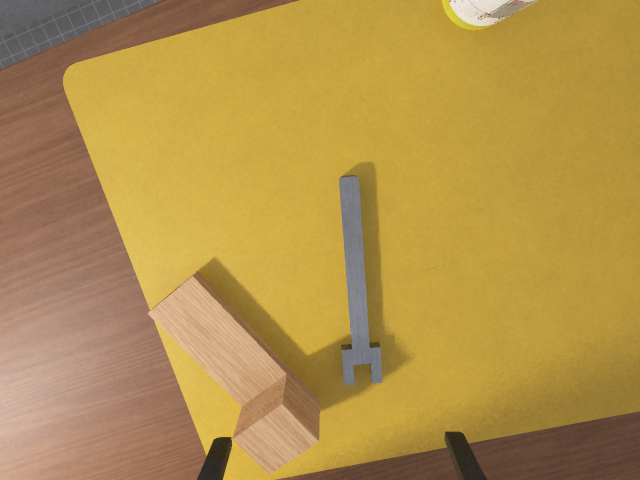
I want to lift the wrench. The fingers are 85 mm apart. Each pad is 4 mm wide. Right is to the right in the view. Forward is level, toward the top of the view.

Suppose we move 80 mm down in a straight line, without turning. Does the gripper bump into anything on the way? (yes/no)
no
